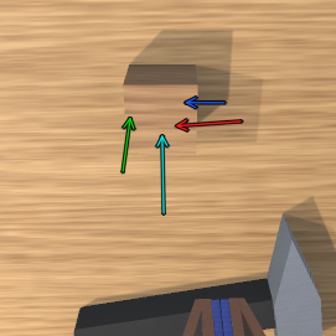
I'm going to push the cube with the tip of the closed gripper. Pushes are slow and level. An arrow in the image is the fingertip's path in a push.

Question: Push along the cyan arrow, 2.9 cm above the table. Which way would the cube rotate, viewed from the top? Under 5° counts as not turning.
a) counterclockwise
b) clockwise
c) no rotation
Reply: c
